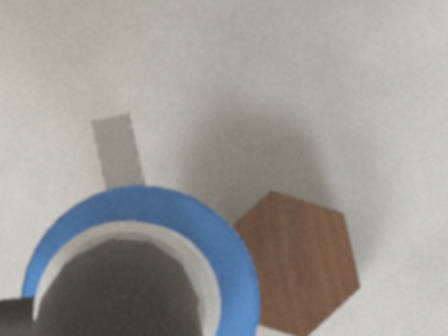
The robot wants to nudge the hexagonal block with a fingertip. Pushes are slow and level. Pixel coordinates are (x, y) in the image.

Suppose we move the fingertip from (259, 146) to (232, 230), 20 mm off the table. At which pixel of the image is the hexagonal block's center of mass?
(287, 264)

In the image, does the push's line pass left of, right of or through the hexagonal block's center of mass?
Left of it

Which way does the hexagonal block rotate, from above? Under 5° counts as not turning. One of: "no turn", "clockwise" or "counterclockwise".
counterclockwise
